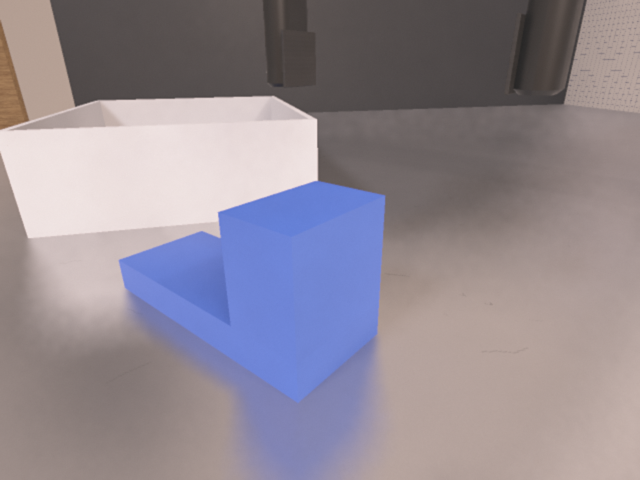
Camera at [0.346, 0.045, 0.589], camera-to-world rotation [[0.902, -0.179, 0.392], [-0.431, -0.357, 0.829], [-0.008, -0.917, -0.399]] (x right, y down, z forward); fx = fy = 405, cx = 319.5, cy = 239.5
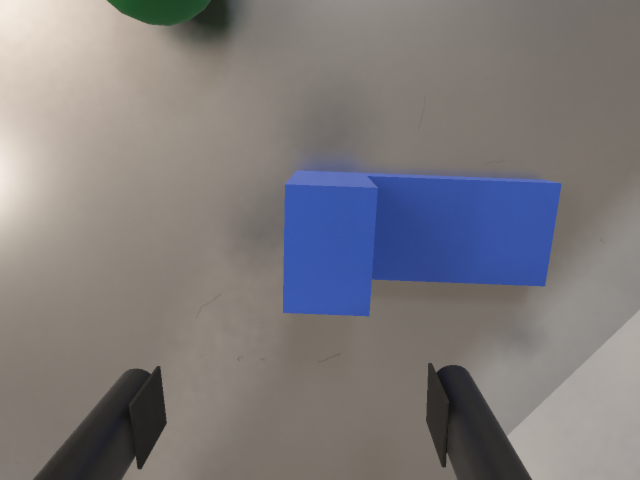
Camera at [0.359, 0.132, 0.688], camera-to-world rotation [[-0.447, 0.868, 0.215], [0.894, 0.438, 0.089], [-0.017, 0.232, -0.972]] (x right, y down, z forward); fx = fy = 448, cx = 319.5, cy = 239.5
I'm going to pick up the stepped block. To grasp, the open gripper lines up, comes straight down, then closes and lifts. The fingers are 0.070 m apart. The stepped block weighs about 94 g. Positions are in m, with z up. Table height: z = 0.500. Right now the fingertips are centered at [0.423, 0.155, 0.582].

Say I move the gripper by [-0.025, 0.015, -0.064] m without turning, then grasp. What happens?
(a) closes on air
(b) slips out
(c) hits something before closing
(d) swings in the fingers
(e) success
e

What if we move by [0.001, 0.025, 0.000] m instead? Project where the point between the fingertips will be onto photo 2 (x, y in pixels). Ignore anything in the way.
[375, 433]

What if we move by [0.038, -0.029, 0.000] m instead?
[140, 459]

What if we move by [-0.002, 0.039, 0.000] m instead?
[424, 446]

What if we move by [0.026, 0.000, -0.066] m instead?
[279, 353]

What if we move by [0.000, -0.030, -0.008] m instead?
[198, 332]

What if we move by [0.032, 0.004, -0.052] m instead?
[277, 387]
